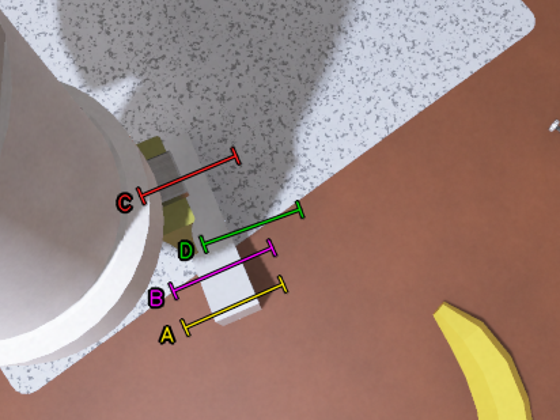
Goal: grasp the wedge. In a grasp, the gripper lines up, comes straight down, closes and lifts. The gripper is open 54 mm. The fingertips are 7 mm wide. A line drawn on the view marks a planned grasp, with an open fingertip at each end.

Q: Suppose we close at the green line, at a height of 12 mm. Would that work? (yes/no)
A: no
